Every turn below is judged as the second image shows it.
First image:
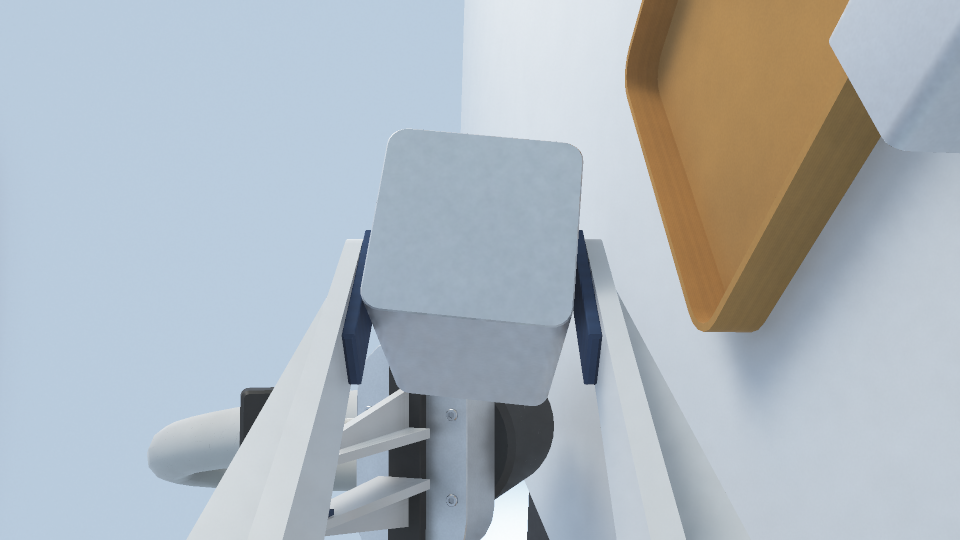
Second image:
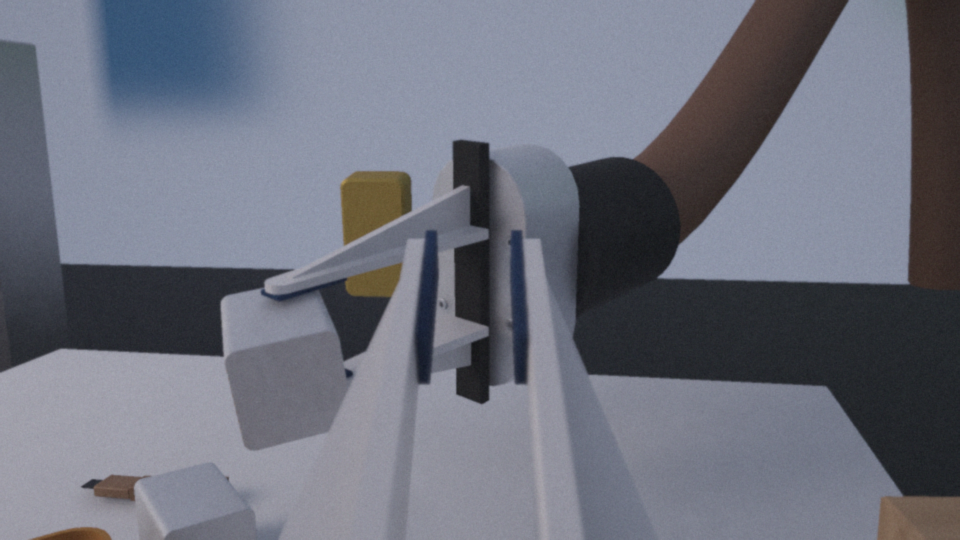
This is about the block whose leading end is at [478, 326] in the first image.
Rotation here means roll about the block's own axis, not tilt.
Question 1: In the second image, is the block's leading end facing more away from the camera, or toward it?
Toward
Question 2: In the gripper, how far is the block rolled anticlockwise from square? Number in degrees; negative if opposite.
+6
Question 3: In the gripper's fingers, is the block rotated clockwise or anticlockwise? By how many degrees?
6° anticlockwise
